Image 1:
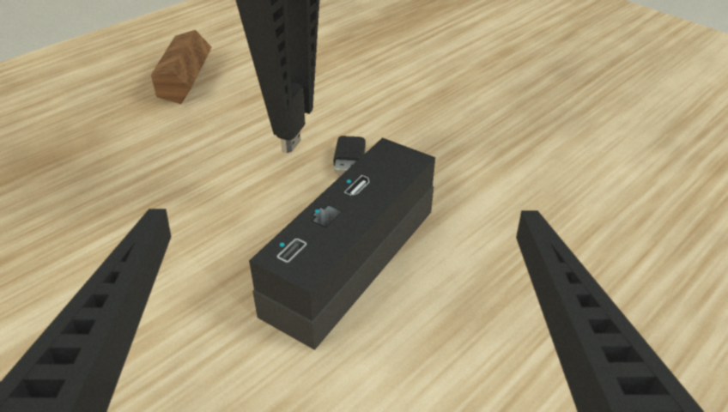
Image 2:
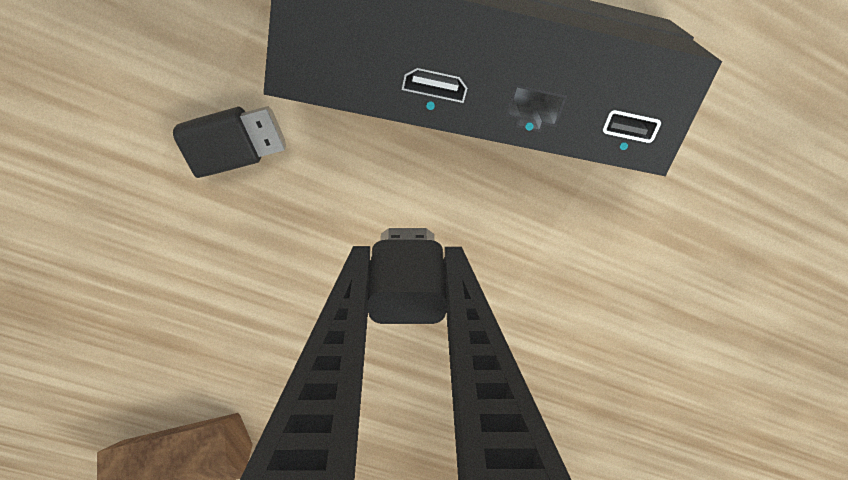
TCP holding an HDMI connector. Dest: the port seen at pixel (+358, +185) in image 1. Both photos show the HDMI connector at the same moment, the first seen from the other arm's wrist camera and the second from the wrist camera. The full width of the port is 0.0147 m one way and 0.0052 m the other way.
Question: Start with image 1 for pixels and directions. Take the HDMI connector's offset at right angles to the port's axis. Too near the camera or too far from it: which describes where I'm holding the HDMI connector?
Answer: Too far from it.

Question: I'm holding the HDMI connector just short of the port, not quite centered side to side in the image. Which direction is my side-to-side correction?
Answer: Rightward.

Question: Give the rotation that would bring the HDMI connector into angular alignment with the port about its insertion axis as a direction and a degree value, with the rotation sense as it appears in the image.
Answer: clockwise 12 deg

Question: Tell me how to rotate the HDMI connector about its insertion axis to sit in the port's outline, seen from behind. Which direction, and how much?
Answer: Clockwise, 12 degrees

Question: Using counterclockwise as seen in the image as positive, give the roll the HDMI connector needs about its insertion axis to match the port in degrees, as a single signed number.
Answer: -12
